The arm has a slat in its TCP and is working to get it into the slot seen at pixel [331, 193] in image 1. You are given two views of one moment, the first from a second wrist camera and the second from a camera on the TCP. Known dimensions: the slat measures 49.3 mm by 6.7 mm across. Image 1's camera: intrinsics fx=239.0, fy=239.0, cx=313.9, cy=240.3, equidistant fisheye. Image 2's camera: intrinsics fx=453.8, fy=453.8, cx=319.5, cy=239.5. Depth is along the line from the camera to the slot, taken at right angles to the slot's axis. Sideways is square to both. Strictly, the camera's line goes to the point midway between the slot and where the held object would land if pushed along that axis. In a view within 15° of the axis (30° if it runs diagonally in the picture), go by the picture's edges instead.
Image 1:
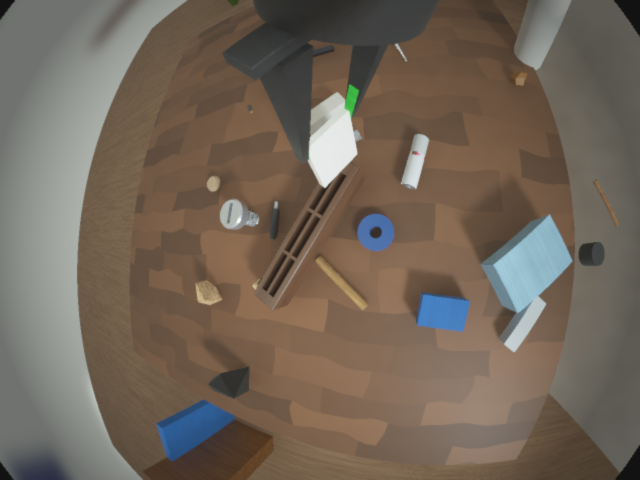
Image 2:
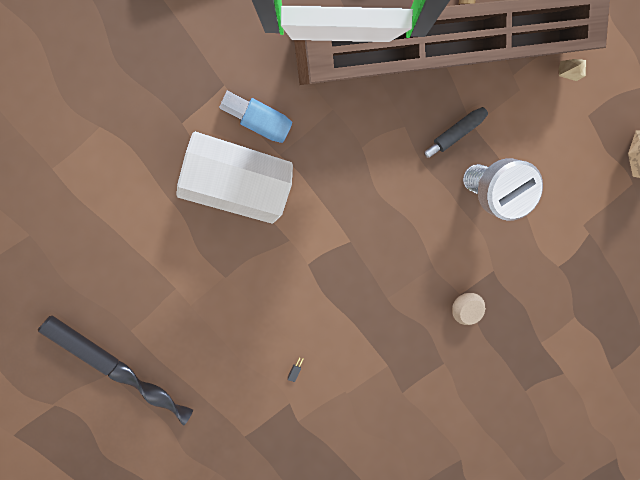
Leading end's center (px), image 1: (339, 168)
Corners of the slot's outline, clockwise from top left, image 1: (340, 172), (346, 175), (322, 215), (316, 212)
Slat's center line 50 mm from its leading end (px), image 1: (328, 137)
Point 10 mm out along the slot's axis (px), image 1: (328, 191)
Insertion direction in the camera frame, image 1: [0.36, 0.08, 0.93]
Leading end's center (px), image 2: (340, 33)
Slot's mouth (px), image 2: (375, 34)
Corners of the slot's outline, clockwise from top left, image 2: (330, 31), (418, 22), (418, 37), (332, 46)
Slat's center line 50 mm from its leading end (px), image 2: (345, 21)
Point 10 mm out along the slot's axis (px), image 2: (381, 32)
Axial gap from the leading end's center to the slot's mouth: 18 mm
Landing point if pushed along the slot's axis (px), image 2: (332, 38)
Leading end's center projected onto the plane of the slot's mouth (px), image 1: (343, 174)
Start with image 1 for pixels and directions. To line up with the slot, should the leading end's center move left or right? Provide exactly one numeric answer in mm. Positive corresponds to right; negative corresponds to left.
-14
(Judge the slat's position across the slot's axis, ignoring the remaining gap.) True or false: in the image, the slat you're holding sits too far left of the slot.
False
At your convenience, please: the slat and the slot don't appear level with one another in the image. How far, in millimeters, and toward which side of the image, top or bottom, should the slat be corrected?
Toward the bottom, 20 mm
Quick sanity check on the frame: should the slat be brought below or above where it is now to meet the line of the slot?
Below
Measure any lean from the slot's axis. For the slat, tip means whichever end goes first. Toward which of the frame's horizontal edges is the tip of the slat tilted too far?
Toward the bottom edge
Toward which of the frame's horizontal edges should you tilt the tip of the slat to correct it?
Toward the top edge
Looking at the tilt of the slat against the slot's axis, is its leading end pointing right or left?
Left
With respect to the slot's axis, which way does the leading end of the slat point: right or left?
Left
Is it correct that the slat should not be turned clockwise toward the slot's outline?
Yes
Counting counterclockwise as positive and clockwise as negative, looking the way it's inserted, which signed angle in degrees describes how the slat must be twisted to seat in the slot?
7.9°
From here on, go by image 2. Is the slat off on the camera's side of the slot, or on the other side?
the camera's side
